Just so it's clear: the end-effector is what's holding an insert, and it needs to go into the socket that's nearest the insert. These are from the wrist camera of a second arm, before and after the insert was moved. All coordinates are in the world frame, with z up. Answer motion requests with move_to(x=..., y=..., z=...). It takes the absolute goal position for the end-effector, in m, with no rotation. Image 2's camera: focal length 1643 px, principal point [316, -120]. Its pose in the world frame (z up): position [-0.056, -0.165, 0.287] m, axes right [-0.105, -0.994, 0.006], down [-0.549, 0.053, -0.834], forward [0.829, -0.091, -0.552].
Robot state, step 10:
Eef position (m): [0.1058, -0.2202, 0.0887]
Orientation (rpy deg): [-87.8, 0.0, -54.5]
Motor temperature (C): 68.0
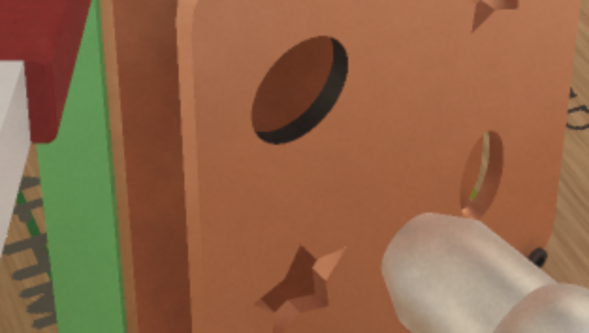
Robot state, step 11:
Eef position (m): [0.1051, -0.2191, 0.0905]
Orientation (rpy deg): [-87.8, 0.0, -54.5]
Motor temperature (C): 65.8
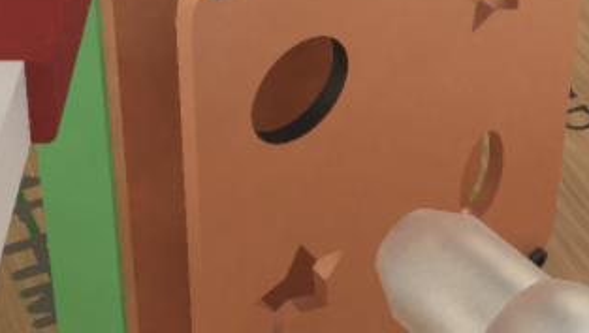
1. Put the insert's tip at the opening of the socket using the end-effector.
move_to(x=0.1312, y=-0.2047, z=0.1015)
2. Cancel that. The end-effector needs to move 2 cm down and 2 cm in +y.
move_to(x=0.1051, y=-0.1991, z=0.0705)
